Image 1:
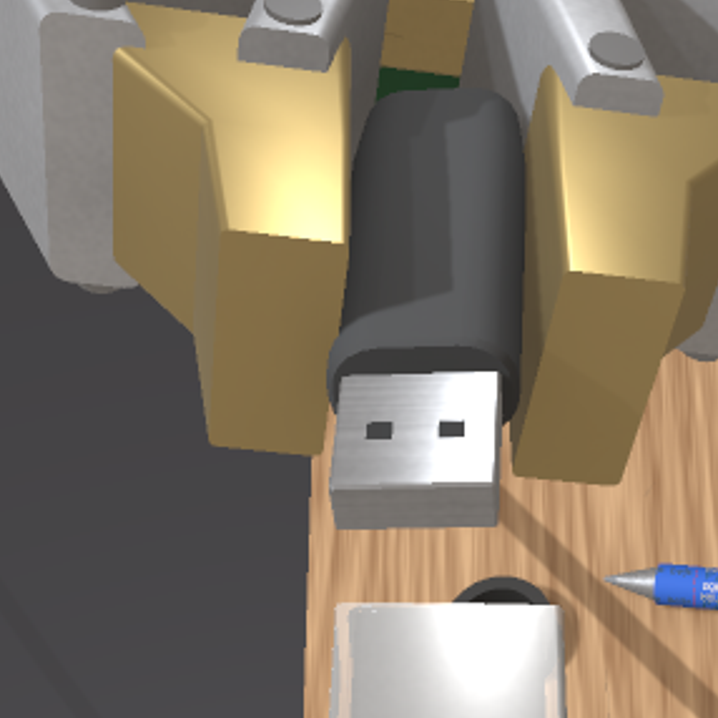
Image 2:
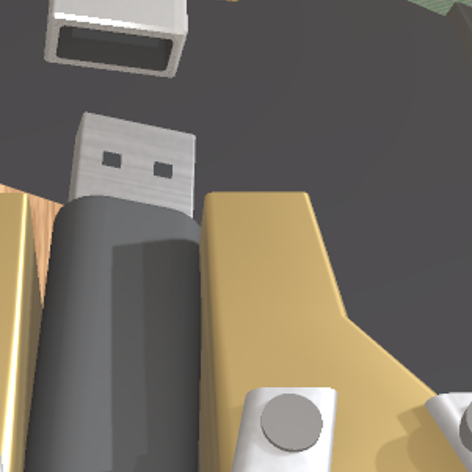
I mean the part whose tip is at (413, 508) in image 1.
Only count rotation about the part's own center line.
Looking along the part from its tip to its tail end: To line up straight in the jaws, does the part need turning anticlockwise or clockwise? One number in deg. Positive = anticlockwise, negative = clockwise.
-13
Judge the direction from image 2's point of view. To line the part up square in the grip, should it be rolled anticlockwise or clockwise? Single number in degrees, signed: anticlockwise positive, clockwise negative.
13
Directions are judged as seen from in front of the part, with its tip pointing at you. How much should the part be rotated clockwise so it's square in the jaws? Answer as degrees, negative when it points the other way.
13
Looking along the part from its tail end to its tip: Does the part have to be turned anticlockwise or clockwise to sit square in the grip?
Anticlockwise
